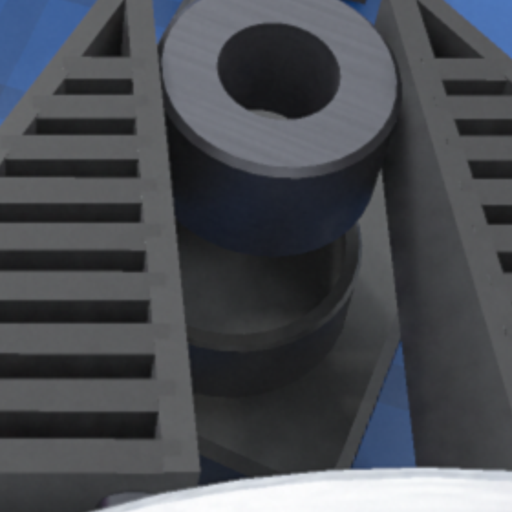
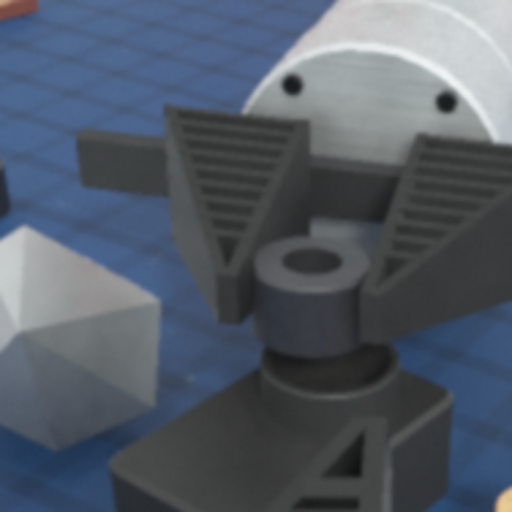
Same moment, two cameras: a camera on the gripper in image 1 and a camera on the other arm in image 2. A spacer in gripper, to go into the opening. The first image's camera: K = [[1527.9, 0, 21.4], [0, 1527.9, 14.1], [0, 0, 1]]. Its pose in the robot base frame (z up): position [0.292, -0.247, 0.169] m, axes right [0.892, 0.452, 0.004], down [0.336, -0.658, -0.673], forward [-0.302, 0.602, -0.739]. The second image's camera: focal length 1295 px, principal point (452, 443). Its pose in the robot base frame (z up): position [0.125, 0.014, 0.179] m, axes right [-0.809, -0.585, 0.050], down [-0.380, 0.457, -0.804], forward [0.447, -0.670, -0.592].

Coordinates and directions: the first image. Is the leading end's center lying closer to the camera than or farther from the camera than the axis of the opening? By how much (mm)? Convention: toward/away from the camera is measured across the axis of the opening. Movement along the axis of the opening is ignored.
farther, 3.7 mm
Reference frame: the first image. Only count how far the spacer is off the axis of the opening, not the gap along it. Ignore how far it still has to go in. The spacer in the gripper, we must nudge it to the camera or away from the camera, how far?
To the camera, 3.7 mm.
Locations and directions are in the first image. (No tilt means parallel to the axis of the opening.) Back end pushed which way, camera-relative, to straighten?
Away from the camera.
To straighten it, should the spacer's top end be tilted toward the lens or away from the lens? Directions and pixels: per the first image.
Away from the lens, 2.5 degrees.
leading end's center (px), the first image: (260, 156)
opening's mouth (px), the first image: (226, 229)
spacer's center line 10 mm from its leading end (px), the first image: (272, 98)
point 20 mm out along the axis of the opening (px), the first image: (247, 110)
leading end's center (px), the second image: (312, 327)
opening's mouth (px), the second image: (330, 357)
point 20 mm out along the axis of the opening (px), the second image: (329, 271)
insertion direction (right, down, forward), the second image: [-0.05, 0.80, 0.59]
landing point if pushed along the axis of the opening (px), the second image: (312, 363)
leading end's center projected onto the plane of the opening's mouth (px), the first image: (250, 205)
